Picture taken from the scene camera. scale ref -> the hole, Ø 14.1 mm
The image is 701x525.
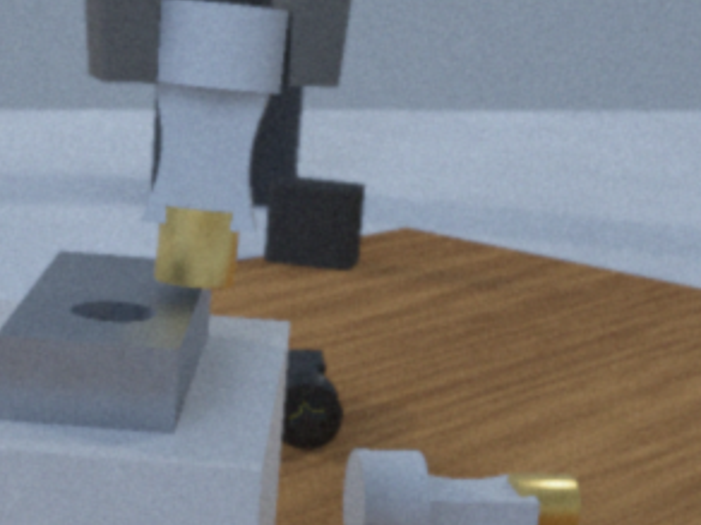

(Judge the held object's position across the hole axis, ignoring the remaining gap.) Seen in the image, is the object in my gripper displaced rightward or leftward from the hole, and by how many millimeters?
Rightward, 13.1 mm
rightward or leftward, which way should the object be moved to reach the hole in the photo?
leftward
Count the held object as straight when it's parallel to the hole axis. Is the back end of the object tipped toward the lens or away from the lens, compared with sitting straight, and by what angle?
Away from the lens, 6°
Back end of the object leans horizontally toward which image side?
Right
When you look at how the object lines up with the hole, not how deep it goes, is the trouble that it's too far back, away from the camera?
Yes
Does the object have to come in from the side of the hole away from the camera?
Yes
